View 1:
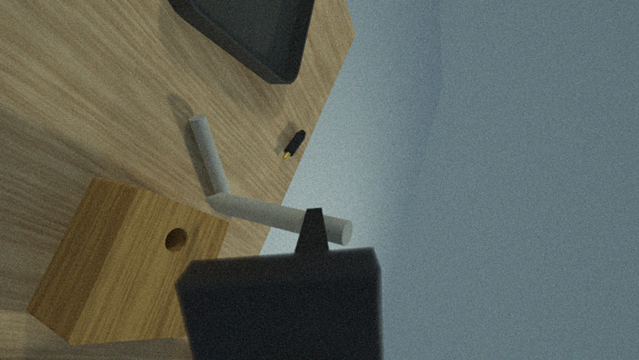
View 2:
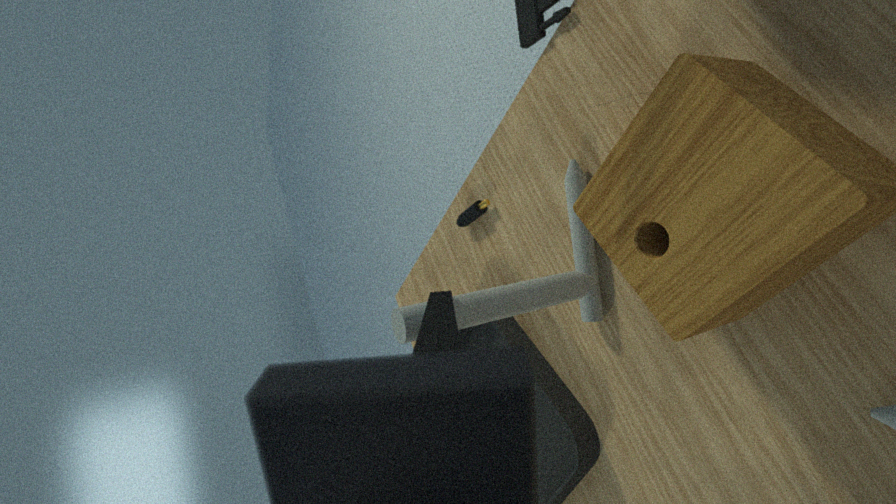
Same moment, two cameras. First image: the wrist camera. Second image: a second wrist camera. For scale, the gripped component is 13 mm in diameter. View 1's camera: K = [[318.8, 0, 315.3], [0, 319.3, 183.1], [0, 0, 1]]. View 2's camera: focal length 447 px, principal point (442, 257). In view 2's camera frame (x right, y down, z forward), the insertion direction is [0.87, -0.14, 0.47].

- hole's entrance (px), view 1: (176, 240)
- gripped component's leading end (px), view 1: (207, 199)
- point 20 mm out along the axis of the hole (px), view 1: (198, 247)
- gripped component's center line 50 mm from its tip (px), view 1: (269, 214)
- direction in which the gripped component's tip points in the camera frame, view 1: [-0.87, -0.15, 0.47]
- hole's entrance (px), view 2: (651, 240)
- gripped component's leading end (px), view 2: (594, 280)
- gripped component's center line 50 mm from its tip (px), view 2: (507, 300)
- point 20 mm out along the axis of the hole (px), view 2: (618, 246)
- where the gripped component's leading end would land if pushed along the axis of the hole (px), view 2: (607, 277)
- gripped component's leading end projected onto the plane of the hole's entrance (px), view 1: (197, 197)

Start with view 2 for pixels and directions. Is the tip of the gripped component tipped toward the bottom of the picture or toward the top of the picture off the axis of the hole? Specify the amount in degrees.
0°

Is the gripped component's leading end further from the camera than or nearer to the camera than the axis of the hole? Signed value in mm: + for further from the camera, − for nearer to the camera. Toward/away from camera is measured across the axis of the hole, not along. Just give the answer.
27.4

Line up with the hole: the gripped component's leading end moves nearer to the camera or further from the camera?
nearer

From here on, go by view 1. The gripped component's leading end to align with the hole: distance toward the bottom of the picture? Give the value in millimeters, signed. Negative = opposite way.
29.8
